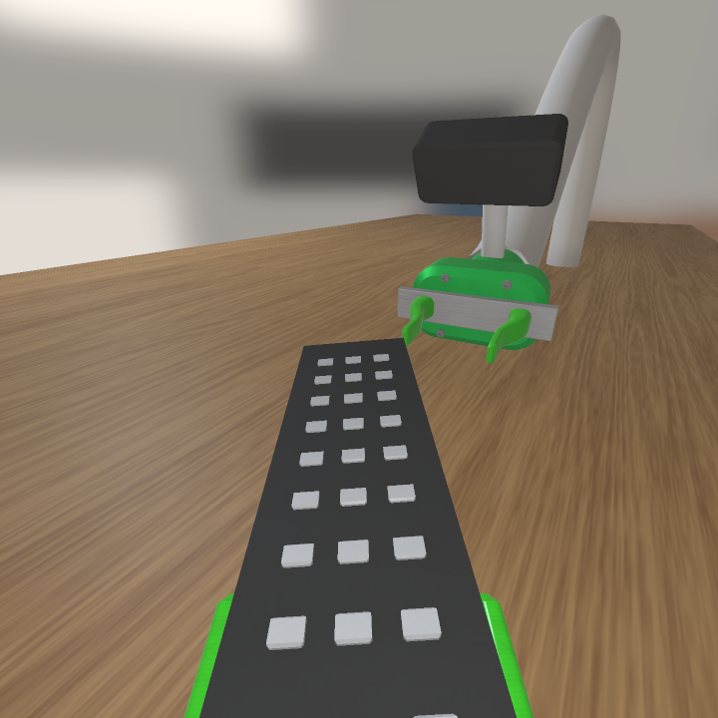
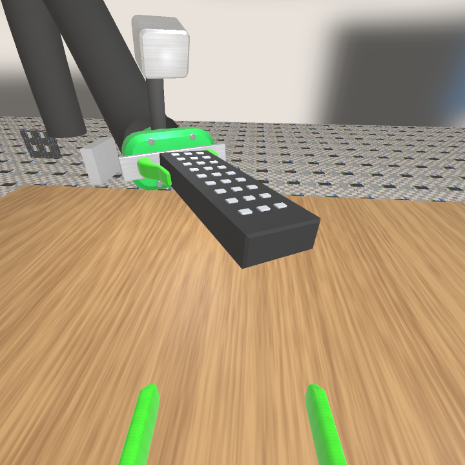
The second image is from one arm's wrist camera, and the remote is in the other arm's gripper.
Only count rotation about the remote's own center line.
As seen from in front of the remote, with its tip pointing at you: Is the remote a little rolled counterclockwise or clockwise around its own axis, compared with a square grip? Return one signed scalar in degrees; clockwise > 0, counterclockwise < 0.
5
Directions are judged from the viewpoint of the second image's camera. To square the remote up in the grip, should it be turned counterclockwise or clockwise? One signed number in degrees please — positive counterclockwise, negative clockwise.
5
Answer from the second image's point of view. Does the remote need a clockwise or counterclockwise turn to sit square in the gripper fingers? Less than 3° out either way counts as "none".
Counterclockwise
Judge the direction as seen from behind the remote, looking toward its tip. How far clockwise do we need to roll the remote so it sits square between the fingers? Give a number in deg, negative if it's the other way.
5
